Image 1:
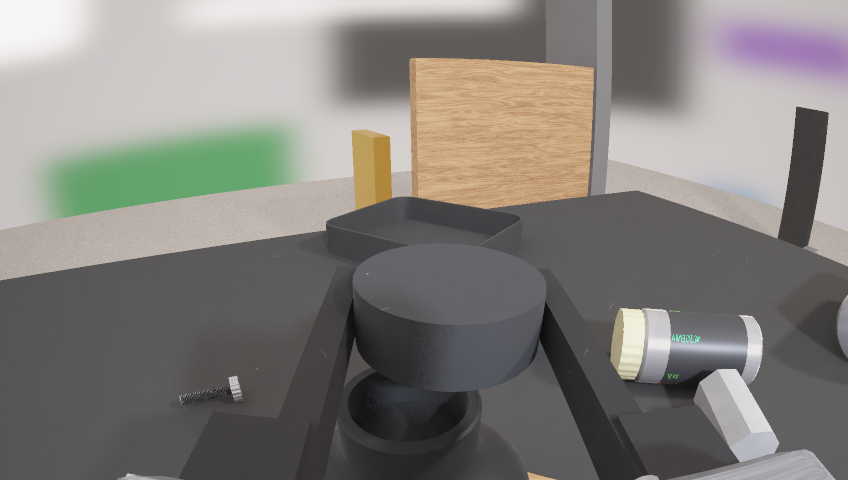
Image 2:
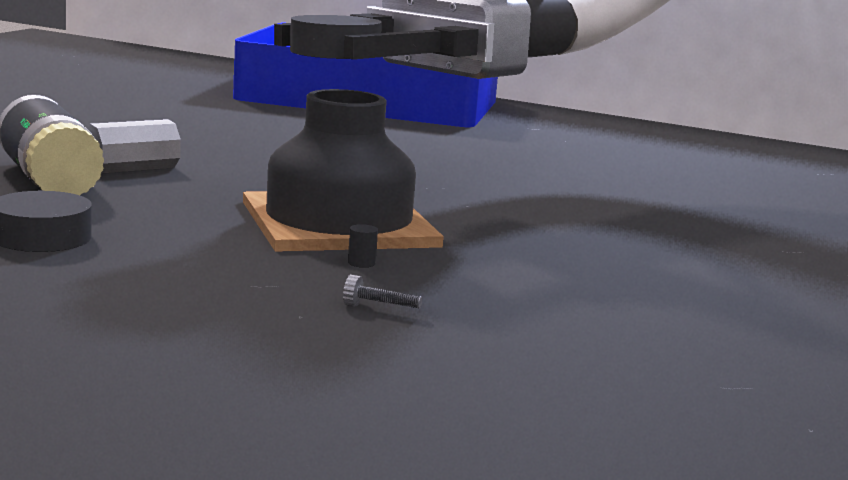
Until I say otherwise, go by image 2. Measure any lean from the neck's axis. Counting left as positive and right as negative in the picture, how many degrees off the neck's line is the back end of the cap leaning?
1.5°

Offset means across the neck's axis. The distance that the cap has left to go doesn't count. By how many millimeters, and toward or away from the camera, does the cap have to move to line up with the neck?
8.4 mm toward the camera.

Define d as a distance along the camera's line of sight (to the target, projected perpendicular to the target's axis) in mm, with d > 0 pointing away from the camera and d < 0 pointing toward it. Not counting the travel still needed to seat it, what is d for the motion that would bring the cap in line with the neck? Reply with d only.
-8.4

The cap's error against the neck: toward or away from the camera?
Away

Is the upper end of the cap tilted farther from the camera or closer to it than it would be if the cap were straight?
farther

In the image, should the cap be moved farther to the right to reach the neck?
Yes
